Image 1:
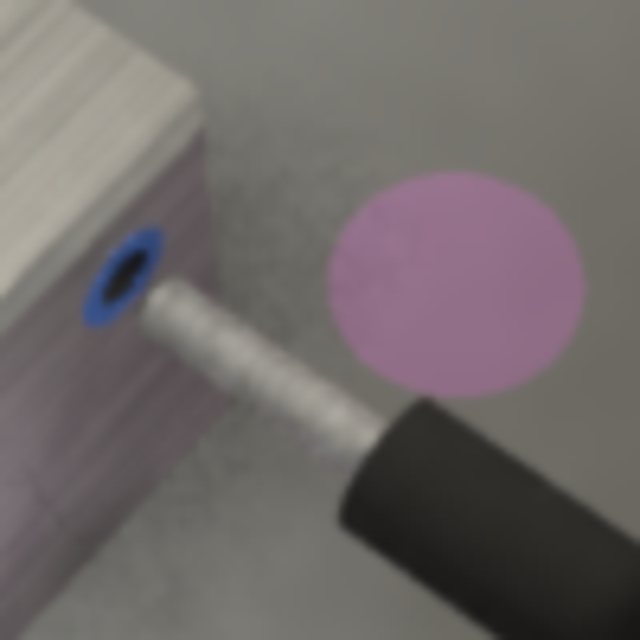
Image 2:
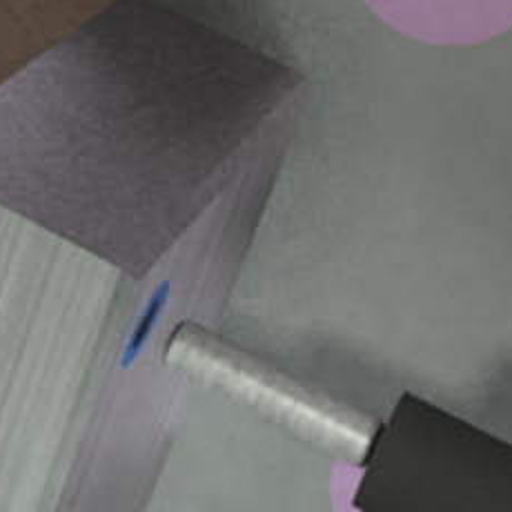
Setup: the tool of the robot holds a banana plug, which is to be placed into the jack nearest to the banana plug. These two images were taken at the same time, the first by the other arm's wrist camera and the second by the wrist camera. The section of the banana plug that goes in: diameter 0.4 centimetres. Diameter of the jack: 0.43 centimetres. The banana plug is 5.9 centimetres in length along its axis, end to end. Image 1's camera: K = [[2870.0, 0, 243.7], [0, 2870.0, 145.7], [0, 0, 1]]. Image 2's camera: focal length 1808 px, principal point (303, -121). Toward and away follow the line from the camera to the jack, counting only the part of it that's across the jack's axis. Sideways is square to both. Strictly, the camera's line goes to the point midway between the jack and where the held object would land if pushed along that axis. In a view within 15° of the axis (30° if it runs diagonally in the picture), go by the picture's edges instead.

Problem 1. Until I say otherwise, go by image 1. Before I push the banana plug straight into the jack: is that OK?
Yes. It's lined up and straight, so slide it straight in.
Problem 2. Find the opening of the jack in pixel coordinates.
(123, 277)
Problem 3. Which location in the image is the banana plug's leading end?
(151, 298)
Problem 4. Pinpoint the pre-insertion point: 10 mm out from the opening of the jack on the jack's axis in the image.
(248, 367)
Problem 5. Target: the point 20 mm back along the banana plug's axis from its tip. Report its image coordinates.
(412, 482)
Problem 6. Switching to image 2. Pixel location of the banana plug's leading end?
(171, 339)
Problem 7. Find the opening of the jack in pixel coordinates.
(145, 324)
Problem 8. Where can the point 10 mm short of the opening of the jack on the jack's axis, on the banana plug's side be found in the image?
(258, 384)
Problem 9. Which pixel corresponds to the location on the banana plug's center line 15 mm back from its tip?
(343, 429)
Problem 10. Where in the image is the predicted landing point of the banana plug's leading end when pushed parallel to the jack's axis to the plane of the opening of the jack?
(144, 325)
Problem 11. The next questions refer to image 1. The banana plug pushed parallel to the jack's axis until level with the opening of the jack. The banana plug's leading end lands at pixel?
(122, 278)
